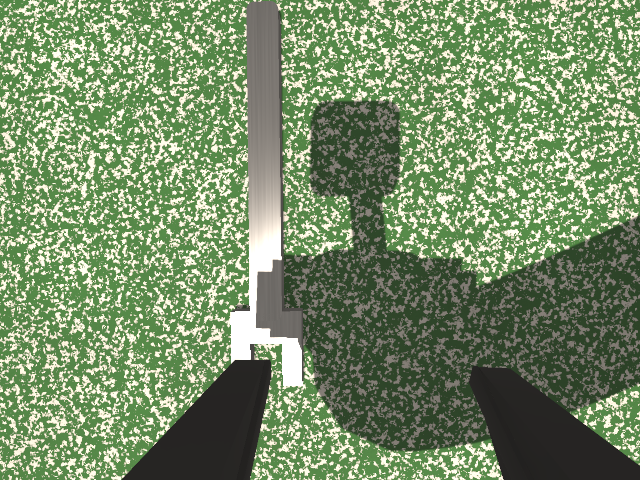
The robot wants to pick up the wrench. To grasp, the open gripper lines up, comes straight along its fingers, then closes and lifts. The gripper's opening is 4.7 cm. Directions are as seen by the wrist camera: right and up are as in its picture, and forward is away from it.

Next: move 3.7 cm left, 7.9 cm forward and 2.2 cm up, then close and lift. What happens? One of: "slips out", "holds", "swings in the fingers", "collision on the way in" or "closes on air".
holds

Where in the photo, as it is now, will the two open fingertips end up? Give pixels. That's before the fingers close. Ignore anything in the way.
(214, 258) and (317, 261)
